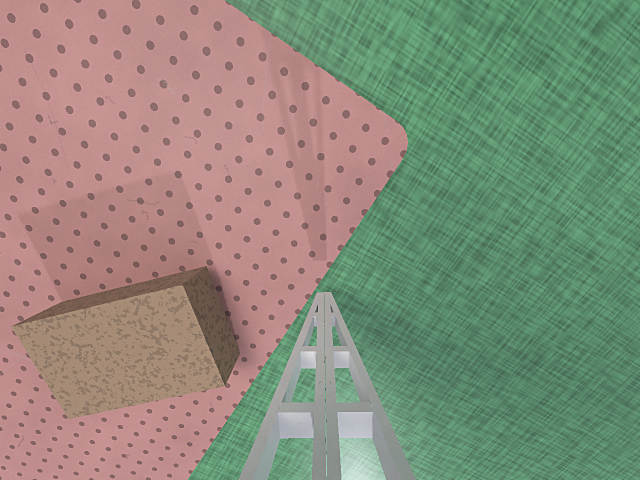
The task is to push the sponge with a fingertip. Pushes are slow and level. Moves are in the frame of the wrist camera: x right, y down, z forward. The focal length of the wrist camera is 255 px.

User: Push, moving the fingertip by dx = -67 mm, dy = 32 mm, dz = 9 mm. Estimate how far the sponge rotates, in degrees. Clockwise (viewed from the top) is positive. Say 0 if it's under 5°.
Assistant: 9
